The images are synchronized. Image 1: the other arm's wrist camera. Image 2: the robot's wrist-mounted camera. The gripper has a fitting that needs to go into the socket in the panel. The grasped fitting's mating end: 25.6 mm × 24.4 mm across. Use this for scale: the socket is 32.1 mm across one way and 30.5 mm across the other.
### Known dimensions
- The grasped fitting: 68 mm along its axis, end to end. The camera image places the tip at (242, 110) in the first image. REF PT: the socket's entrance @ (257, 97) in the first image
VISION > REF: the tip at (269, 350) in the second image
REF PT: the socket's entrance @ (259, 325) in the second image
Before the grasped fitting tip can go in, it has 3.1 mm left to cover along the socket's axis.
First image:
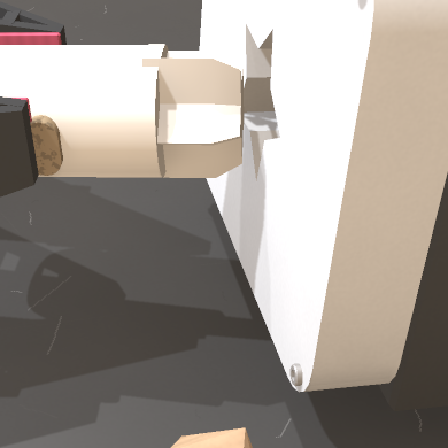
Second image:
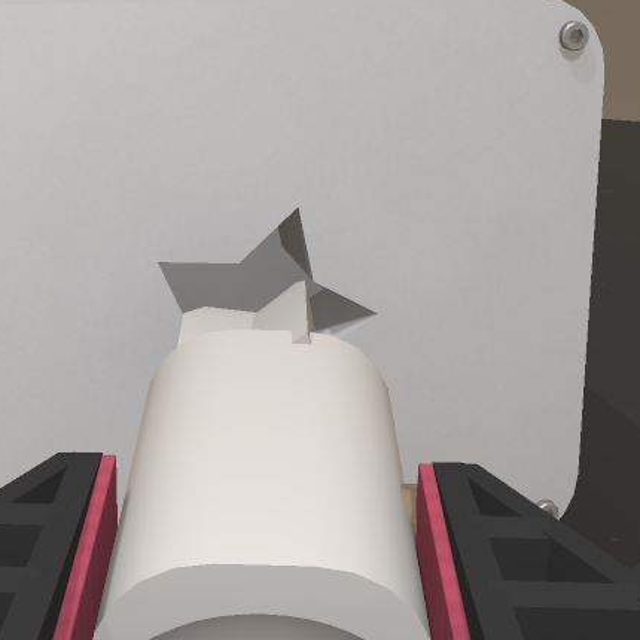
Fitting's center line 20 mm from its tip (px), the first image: (141, 110)
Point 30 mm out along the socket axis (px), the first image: (105, 102)
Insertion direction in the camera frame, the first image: [0.97, -0.08, 0.21]
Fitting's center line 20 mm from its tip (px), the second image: (267, 438)
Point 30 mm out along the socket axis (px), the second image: (330, 428)
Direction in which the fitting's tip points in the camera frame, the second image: [0.01, -0.28, 0.96]
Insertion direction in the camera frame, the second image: [-0.26, -0.18, 0.95]
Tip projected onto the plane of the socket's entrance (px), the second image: (263, 341)
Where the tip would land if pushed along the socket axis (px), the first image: (257, 110)

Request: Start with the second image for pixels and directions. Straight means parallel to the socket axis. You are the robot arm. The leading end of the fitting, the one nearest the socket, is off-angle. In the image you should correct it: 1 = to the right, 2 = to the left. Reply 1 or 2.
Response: 2

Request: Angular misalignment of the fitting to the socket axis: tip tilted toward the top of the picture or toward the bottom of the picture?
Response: Up

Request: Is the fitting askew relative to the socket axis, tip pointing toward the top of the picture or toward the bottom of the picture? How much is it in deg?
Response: 6° up

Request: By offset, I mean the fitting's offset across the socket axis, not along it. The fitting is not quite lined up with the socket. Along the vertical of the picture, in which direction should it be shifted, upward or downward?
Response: Upward
